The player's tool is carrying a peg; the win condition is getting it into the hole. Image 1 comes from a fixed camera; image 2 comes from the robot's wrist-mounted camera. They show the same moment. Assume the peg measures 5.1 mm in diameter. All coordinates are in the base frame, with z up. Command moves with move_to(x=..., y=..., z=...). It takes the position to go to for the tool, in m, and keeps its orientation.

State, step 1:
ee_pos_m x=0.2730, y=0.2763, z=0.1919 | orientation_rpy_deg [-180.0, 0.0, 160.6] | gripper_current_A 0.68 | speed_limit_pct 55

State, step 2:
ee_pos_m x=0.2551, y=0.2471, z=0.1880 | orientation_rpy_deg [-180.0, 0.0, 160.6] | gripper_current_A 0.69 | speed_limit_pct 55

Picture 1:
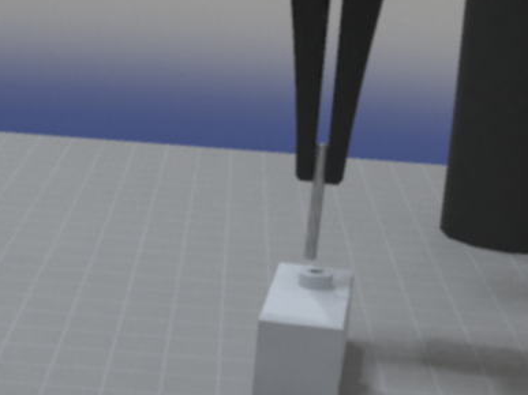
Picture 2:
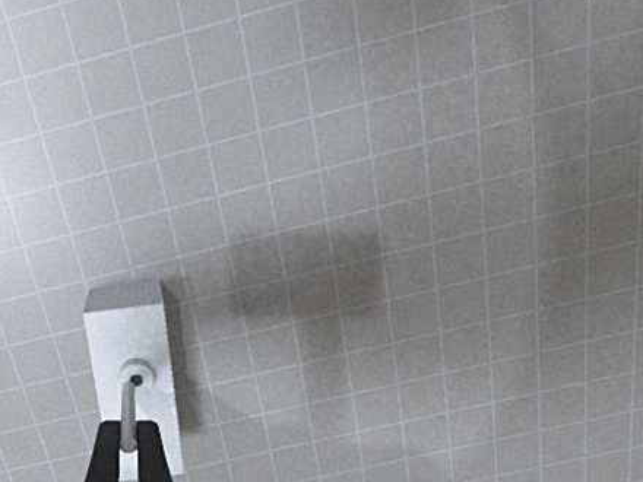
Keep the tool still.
move_to(x=0.2551, y=0.2471, z=0.1880)
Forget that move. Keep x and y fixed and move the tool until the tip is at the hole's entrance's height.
move_to(x=0.2551, y=0.2471, z=0.1835)
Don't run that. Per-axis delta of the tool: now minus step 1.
x=-0.0179, y=-0.0292, z=-0.0039
